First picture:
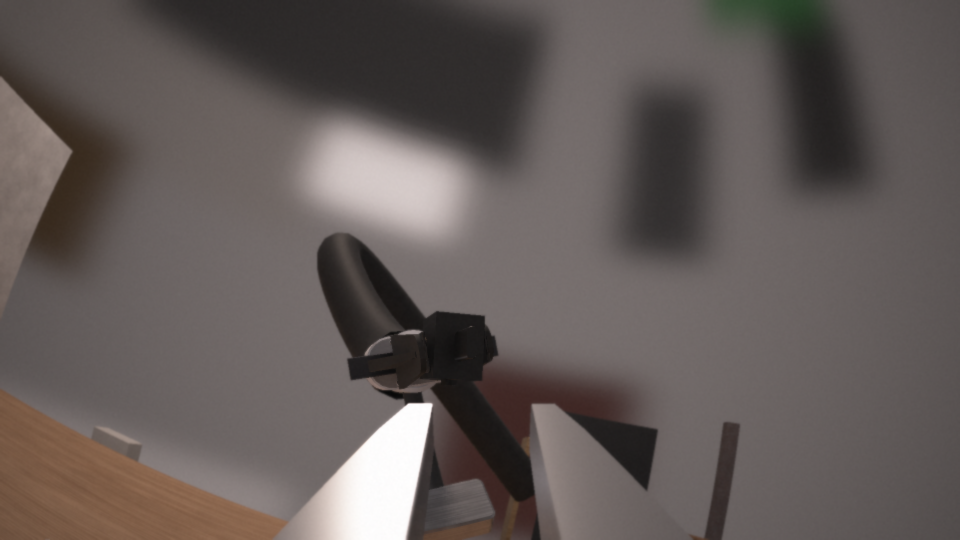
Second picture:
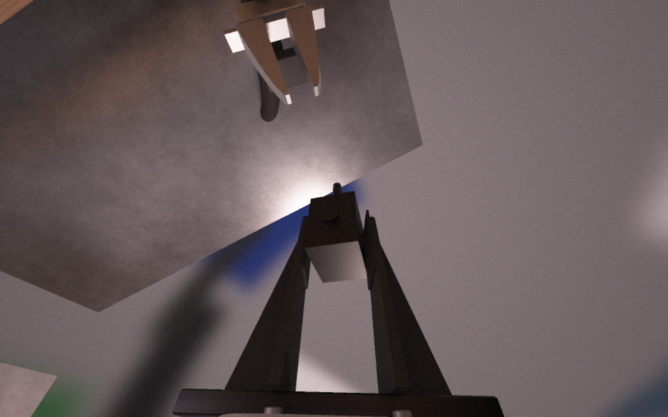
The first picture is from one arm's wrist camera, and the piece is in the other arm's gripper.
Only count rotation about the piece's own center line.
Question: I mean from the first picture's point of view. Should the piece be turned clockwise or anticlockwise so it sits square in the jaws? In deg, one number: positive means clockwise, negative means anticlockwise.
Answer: -13
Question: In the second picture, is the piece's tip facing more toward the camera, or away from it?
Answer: away
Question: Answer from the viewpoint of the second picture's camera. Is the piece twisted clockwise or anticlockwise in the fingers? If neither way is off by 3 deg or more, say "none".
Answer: anticlockwise
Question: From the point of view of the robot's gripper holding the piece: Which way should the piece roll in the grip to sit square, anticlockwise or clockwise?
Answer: clockwise
